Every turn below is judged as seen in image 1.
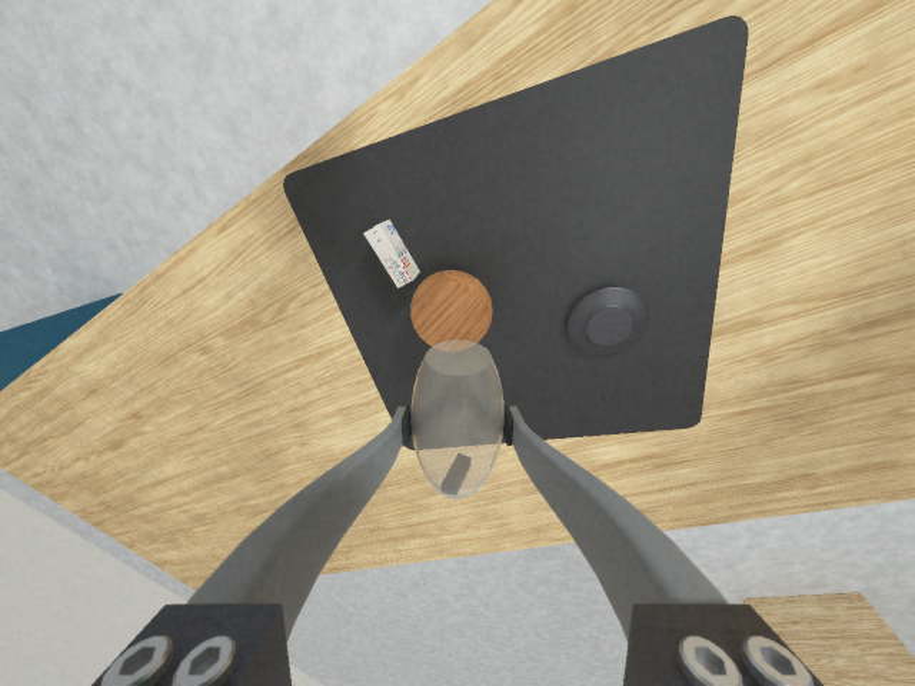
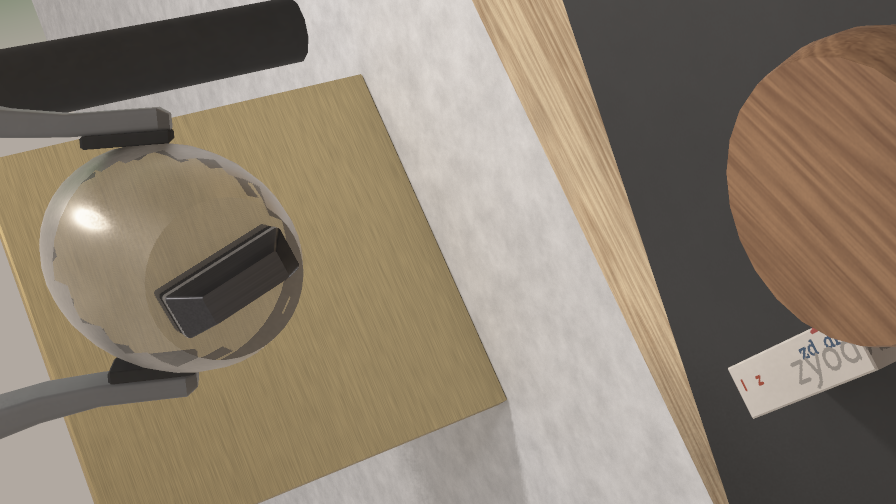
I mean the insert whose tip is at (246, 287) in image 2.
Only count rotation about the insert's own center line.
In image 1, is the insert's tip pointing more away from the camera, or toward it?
Away
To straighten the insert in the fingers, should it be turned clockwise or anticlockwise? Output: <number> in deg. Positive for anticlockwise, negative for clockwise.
24
